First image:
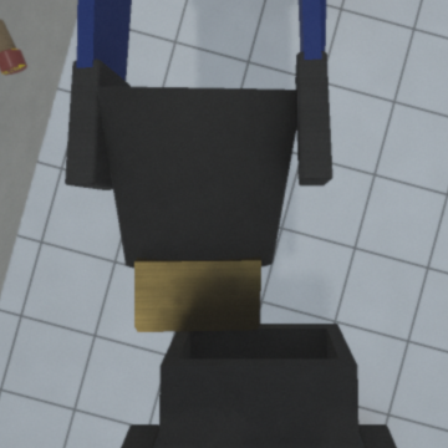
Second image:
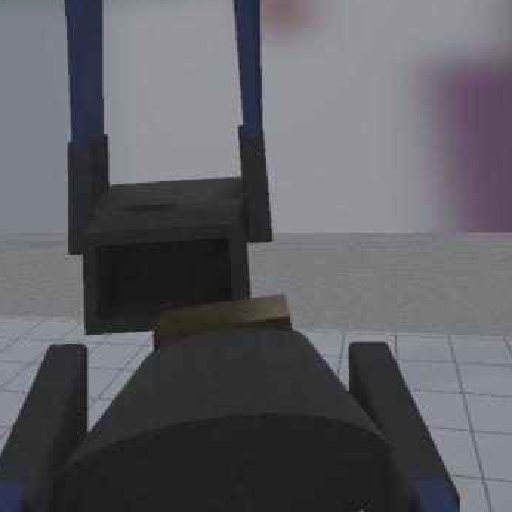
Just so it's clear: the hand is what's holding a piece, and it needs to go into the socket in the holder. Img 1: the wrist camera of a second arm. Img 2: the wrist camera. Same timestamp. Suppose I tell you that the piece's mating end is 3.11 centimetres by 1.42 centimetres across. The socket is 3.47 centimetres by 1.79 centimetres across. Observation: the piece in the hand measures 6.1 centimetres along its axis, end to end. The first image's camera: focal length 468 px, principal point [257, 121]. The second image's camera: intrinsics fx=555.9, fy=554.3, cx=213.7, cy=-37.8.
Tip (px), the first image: [199, 318]
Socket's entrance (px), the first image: [258, 342]
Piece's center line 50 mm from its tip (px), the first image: [201, 129]
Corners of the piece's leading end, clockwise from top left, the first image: [146, 307], [253, 306], [257, 329], [137, 332]
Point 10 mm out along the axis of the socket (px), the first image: [258, 298]
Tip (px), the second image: [227, 332]
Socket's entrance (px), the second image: [163, 278]
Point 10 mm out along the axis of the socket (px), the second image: [158, 295]
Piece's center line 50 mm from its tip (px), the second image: [220, 444]
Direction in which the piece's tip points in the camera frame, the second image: [0.05, 0.27, 0.96]
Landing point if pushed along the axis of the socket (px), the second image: [227, 329]
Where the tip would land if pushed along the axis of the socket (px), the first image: [199, 322]

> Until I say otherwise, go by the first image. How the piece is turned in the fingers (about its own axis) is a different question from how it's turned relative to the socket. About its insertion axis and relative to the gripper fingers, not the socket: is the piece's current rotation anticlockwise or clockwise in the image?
anticlockwise

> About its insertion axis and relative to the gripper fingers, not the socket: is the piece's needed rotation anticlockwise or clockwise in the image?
clockwise

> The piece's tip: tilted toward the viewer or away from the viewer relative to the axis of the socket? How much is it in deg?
Away, 7.2°

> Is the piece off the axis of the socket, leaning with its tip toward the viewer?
No

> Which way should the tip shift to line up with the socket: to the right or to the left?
Right

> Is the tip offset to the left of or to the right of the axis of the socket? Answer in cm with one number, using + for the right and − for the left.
-1.47

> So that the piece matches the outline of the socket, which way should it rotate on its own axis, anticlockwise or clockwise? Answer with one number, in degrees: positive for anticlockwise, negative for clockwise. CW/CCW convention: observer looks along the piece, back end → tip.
-4.3

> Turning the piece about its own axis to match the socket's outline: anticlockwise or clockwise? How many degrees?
Clockwise, 4.3°

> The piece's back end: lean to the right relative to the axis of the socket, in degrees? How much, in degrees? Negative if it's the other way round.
0.4

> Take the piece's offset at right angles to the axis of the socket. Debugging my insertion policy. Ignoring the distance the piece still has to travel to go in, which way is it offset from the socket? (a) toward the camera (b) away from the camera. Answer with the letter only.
b

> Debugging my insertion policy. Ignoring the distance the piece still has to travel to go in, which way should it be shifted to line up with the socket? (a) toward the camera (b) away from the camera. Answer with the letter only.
a

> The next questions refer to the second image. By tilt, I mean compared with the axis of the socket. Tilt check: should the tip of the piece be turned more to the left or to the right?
left
